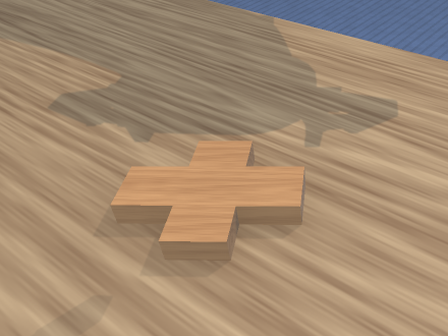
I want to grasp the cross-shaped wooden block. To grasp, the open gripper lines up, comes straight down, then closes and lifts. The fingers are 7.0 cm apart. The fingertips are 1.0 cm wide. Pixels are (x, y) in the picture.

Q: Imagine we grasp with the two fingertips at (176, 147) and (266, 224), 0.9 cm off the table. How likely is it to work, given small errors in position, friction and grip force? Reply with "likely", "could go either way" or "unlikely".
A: could go either way
